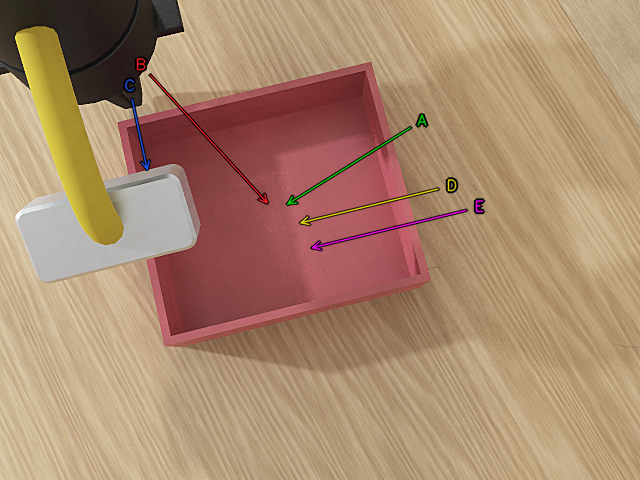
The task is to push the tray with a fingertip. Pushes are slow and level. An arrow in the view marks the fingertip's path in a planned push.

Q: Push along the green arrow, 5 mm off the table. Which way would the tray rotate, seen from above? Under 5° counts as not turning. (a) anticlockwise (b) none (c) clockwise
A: b
